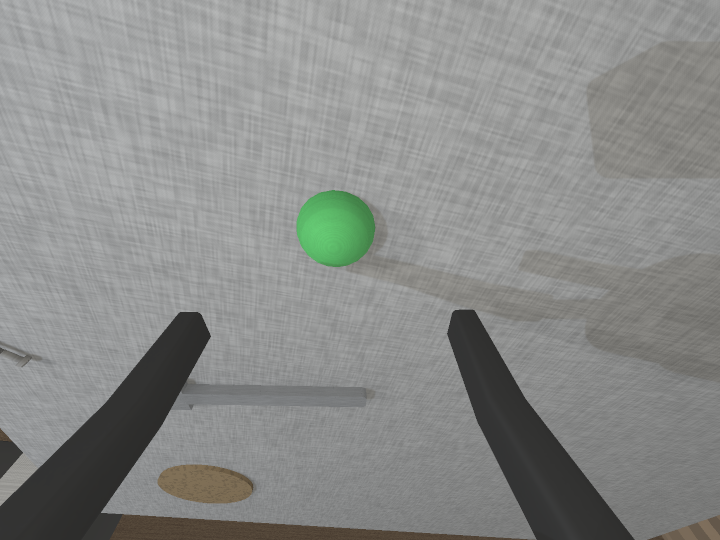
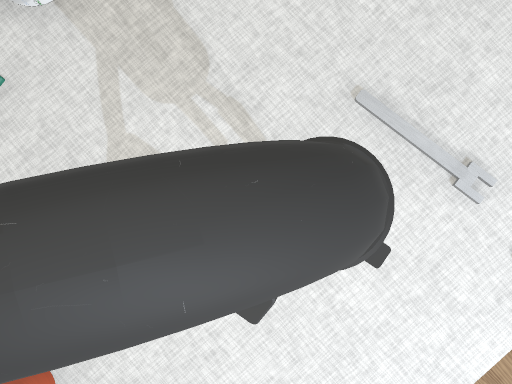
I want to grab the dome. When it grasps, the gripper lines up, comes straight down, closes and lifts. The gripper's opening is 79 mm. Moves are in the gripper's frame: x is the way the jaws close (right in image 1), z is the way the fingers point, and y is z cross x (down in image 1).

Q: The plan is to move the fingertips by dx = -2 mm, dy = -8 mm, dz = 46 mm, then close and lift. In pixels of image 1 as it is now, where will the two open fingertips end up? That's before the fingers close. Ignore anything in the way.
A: (241, 237) and (420, 235)

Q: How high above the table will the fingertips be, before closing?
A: 12 mm

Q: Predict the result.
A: It slips out of the fingers as they lift.

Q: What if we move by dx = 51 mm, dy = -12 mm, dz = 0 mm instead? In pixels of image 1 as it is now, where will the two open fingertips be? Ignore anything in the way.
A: (365, 295) and (626, 293)

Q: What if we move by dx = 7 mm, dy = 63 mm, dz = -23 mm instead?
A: (249, 483) and (454, 481)
